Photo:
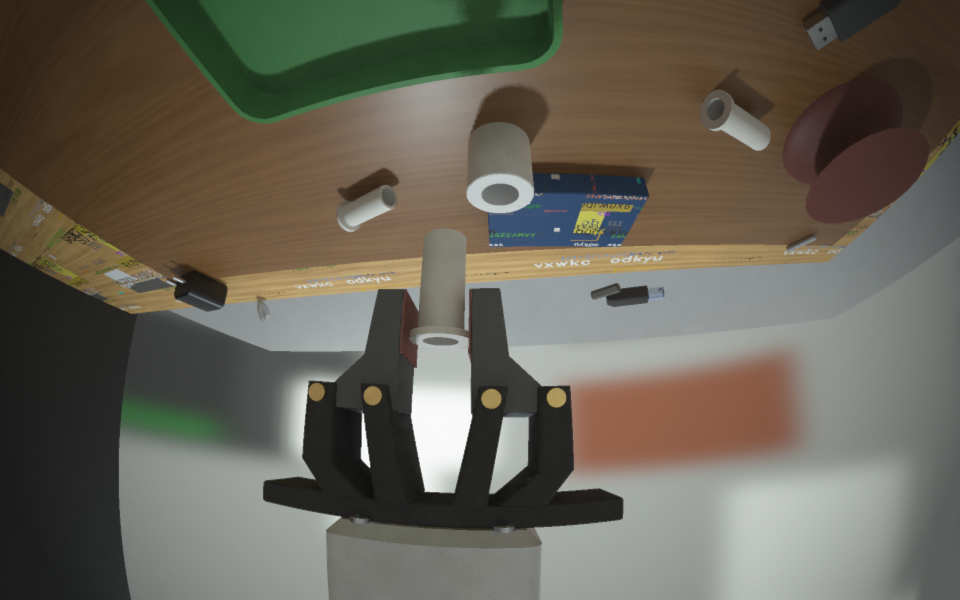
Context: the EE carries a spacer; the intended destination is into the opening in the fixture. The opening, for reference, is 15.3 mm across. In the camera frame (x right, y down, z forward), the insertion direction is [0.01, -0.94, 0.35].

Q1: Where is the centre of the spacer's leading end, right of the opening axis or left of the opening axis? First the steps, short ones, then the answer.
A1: Tip at [445, 239], opening at [500, 195]
Gap along the axis ≈ 33.3 mm
Pushed straight in, it lands at [450, 158]
Its miss has a component of 50.4 px left
Scale that way ≈ 2.65 px/mm
Offset = 50.4 / 2.65 = 19.0 mm
Final answer: left

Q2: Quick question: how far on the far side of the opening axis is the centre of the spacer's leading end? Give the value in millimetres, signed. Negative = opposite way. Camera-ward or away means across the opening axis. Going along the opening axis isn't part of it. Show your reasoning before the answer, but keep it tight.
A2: Tip at [445, 239], opening at [500, 195]
Gap along the axis ≈ 33.3 mm
Pushed straight in, it lands at [450, 158]
Its miss has a component of 35.7 px toward the camera
Scale that way ≈ 1.64 px/mm
Offset = 35.7 / 1.64 = 21.8 mm
Final answer: -21.8
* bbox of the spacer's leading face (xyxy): [424, 228, 466, 249]
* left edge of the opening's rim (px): [481, 194]
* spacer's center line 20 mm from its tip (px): [442, 300]
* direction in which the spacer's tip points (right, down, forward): [0.01, -0.94, 0.35]
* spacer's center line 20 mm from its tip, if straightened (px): [442, 300]
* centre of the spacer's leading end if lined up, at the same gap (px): [502, 269]
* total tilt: 0°
